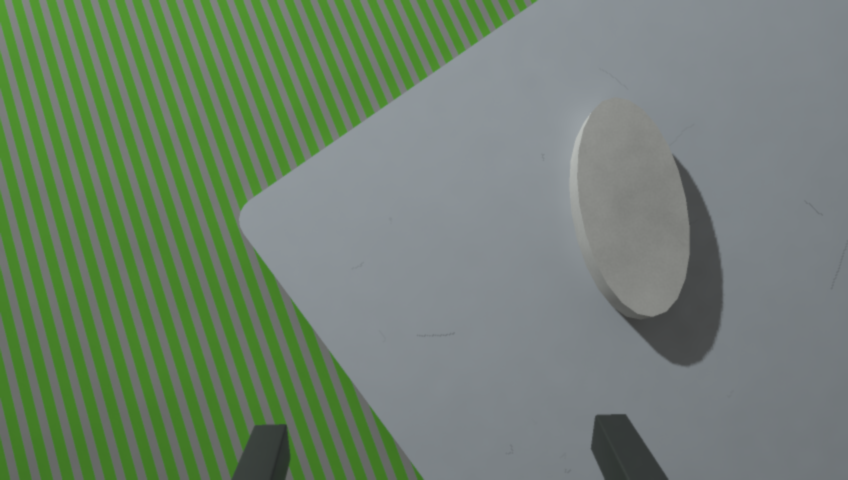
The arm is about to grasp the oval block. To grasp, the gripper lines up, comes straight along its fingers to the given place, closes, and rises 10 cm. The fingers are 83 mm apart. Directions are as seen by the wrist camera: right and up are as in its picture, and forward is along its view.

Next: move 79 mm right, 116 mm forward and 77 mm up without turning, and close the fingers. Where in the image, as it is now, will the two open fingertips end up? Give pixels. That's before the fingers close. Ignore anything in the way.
[512, 191] and [683, 189]

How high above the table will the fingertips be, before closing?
7 mm

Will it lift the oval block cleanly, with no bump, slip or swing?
Yes
